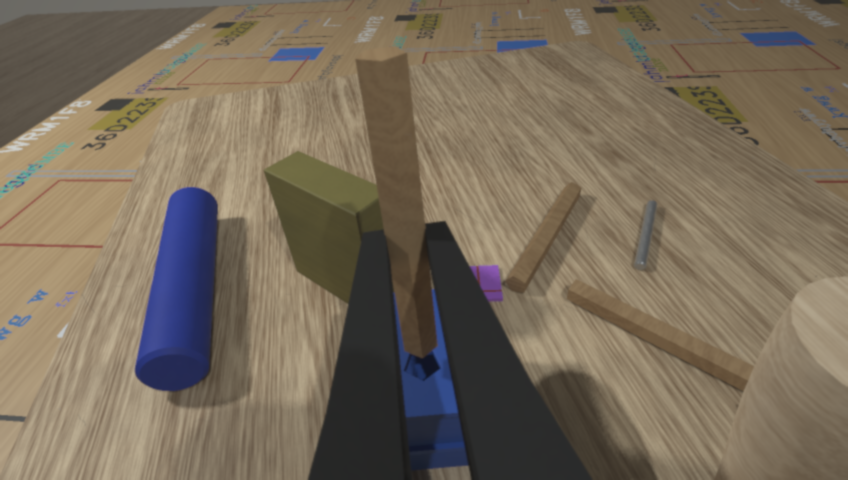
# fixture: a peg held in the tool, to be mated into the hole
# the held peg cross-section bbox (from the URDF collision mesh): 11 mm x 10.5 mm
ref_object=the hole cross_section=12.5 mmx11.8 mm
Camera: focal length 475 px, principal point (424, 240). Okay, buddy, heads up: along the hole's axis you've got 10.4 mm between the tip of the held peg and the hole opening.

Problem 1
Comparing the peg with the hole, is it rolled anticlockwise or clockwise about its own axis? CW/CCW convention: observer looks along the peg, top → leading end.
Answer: Anticlockwise

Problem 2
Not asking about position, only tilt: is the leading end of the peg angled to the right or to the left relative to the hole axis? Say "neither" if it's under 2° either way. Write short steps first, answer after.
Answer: Leading end at (420, 344)
50 mm back along its center line: (403, 217)
If it were straight, that would be at (407, 225)
The difference has a component of 3.0 px to the left
At about 3.81 px/mm, that's 3.0 / 3.81 = 0.8 mm
Its top leans asin(0.8 / 50) = 1° that way, so its leading end points to the right
Final answer: neither

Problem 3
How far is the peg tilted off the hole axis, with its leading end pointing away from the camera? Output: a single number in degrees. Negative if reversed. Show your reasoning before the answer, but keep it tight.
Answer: Leading end at (420, 344)
50 mm back along its center line: (403, 217)
If it were straight, that would be at (407, 225)
The difference has a component of 8.4 px further from the camera
At about 2.33 px/mm, that's 8.4 / 2.33 = 3.6 mm
Its top leans asin(3.6 / 50) = 4° that way, so its leading end points nearer to the camera
Final answer: -4

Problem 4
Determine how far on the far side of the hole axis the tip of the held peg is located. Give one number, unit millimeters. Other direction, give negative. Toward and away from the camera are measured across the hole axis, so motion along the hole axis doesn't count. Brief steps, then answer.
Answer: Leading end at (420, 344), hole at (422, 363)
Gap along the axis ≈ 10.4 mm
Pushed straight in, it lands at (422, 363)
Its miss has a component of 0.6 px further from the camera
Scale that way ≈ 2.46 px/mm
Offset = 0.6 / 2.46 = 0.2 mm
Final answer: 0.2
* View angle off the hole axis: 35°
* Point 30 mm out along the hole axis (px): (415, 304)
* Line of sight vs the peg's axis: 42°
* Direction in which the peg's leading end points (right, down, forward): [0.09, 0.80, 0.59]
